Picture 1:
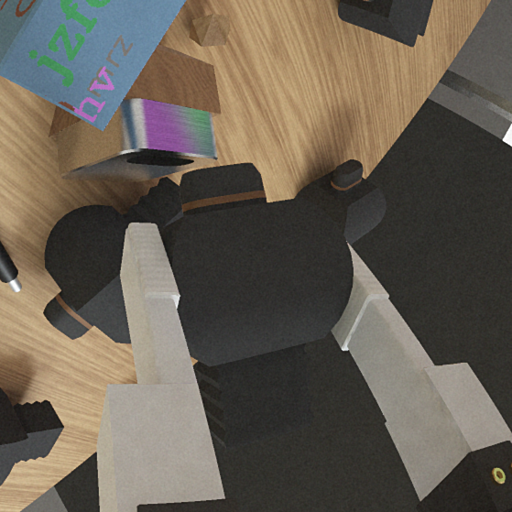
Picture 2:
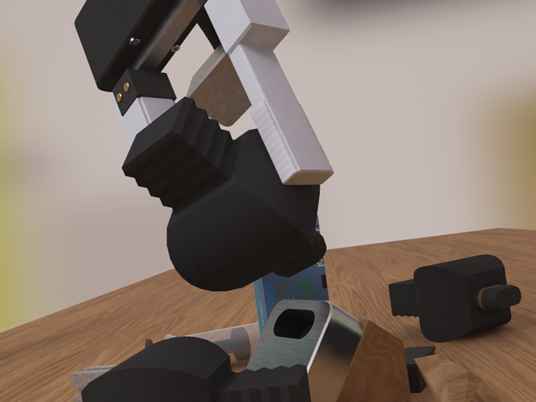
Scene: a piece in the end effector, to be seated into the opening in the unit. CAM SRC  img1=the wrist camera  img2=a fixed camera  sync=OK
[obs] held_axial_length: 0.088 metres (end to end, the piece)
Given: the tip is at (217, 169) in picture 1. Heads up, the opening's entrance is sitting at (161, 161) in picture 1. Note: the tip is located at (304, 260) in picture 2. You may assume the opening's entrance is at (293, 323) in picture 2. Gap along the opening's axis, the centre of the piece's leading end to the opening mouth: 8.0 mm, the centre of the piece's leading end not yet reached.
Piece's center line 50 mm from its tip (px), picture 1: (245, 320)
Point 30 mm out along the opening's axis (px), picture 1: (168, 242)
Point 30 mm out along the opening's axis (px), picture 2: (239, 290)
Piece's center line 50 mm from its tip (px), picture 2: (222, 191)
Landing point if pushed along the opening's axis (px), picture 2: (318, 269)
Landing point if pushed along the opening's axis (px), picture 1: (215, 146)
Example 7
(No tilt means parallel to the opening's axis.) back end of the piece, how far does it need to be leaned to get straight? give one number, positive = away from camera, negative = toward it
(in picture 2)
+2.3°
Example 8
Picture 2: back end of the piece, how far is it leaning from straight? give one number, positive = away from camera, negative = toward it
-2.3°
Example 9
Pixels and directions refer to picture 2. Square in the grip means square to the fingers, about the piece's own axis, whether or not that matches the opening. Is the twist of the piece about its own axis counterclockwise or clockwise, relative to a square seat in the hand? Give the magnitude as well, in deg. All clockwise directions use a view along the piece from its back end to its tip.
Counterclockwise, 0.9 deg
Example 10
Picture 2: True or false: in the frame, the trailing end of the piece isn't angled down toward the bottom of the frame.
True
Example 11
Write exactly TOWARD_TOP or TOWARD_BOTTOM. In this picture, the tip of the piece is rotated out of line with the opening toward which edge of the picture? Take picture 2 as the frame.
TOWARD_BOTTOM
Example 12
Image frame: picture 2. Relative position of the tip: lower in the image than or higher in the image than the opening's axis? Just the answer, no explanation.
Higher
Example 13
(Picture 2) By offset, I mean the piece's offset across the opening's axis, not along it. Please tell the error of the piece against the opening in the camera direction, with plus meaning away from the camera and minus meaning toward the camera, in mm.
+6 mm
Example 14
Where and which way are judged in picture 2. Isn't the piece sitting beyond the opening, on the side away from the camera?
Yes
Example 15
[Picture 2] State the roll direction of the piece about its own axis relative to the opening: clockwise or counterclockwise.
Counterclockwise
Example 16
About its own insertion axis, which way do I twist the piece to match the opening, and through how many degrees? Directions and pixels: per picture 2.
Clockwise, through 29.0 degrees.
